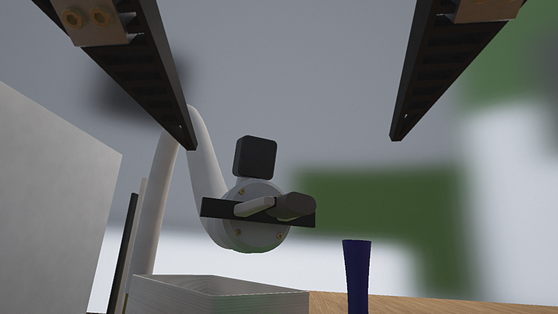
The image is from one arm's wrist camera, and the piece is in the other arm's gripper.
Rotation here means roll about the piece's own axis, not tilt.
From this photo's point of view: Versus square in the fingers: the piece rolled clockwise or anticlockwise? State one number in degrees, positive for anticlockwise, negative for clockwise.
-6
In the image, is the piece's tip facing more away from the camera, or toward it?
toward
